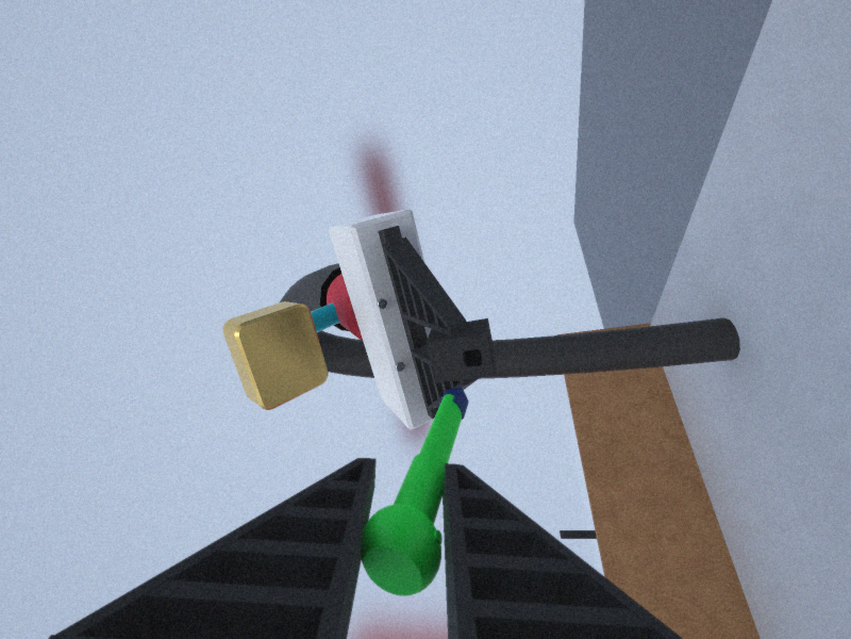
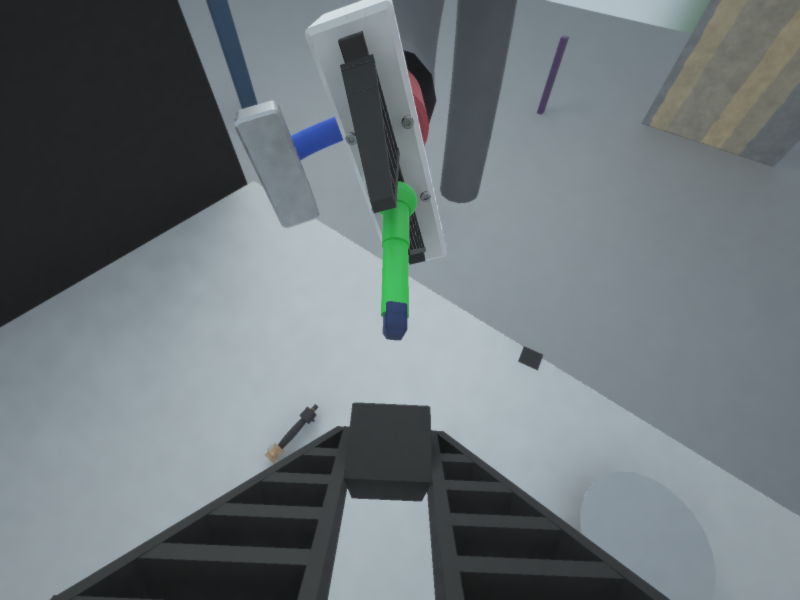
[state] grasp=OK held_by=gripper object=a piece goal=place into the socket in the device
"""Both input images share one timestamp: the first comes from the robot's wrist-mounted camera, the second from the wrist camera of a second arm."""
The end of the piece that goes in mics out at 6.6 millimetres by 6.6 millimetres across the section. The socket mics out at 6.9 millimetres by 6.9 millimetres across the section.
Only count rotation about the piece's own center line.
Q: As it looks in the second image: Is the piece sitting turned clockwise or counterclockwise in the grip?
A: clockwise
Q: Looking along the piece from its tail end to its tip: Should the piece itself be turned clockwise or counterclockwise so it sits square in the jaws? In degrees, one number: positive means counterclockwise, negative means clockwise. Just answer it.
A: -30
